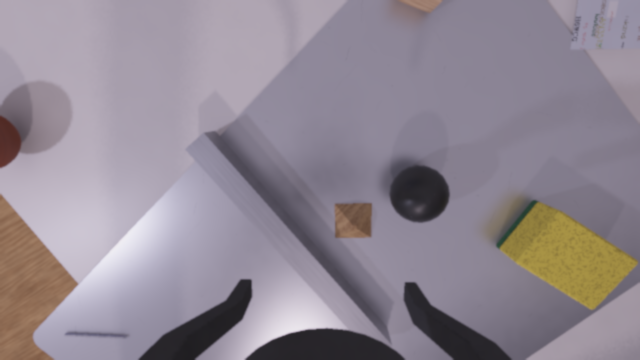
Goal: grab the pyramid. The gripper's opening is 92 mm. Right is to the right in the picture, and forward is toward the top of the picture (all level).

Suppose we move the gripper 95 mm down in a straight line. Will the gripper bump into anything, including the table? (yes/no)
yes
